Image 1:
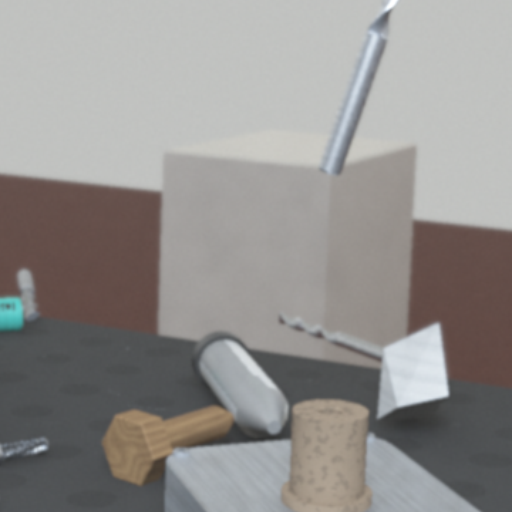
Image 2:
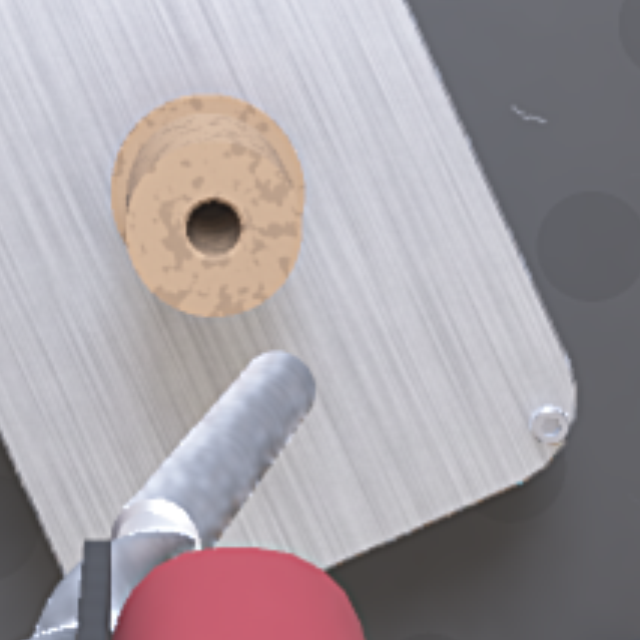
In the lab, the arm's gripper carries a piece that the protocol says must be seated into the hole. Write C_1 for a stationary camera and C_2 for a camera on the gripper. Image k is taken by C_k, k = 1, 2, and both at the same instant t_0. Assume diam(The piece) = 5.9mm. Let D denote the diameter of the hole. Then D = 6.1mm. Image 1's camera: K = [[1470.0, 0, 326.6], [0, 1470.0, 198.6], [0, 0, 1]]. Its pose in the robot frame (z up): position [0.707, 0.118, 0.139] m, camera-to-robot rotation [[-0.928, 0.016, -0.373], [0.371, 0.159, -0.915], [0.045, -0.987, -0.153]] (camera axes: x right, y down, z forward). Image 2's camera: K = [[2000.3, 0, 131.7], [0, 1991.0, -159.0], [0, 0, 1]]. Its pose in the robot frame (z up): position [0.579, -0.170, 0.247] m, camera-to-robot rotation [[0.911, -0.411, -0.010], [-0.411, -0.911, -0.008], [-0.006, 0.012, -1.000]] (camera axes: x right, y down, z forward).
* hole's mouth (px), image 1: (330, 410)
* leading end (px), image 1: (328, 172)
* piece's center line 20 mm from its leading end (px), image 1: (355, 96)
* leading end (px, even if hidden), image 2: (281, 386)
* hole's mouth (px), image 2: (213, 229)
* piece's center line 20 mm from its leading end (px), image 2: (218, 466)
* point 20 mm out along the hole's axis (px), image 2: (220, 270)
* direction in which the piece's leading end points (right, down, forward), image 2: [0.29, -0.02, 0.96]
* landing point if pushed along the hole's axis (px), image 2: (243, 227)
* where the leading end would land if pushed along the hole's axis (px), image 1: (318, 410)

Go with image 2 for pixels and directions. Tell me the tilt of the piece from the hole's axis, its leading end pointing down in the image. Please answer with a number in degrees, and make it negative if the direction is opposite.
0

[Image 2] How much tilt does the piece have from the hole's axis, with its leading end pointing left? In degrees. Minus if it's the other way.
-17

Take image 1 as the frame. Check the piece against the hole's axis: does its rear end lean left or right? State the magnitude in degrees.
17 deg right
